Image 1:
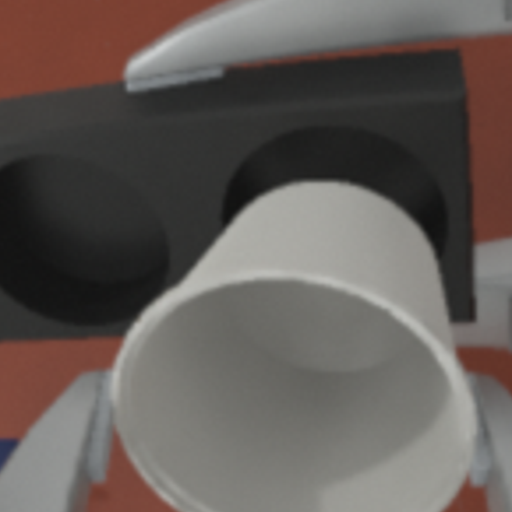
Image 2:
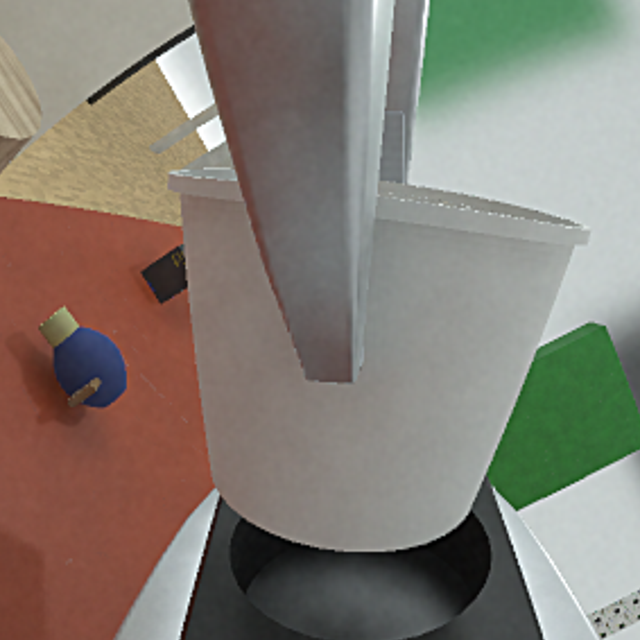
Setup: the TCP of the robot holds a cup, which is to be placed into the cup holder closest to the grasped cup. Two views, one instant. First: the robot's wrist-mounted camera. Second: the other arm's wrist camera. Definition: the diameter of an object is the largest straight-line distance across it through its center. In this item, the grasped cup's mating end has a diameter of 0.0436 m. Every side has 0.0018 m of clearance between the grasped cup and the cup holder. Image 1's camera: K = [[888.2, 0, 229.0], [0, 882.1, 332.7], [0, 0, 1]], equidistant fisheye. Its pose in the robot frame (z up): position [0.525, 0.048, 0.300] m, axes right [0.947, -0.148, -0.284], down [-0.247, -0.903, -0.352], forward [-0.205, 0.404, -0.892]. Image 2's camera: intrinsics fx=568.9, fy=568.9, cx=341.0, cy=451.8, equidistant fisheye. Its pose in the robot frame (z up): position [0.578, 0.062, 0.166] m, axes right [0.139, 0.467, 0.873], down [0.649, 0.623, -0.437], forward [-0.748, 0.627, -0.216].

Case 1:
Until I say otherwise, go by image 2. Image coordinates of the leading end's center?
(344, 467)
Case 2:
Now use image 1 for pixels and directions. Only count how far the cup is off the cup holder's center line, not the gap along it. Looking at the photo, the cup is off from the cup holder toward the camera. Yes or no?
No
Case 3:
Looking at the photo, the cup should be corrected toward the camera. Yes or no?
Yes
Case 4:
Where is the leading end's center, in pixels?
(327, 283)
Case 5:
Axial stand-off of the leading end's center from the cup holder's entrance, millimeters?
15.4 mm
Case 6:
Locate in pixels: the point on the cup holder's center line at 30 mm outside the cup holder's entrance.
(323, 318)
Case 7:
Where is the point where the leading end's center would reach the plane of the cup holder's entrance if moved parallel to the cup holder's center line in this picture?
(332, 239)
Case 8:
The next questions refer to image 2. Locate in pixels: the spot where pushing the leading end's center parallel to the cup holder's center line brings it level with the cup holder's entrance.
(343, 538)
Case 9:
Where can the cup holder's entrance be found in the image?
(360, 541)
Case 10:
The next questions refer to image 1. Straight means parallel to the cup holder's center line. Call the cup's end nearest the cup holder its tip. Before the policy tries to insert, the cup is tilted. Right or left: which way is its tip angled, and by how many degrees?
Right, 4 degrees
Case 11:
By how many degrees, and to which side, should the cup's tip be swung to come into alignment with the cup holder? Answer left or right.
4 degrees, left
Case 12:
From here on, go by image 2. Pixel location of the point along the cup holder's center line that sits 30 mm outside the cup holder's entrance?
(364, 389)
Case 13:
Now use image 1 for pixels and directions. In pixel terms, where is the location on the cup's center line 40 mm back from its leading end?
(293, 411)
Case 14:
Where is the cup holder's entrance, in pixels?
(334, 226)
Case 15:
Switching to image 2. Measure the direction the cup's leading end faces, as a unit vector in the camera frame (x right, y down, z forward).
[-0.11, 0.87, 0.49]
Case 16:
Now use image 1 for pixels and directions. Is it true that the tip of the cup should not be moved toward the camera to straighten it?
No
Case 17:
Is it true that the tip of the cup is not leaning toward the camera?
Yes
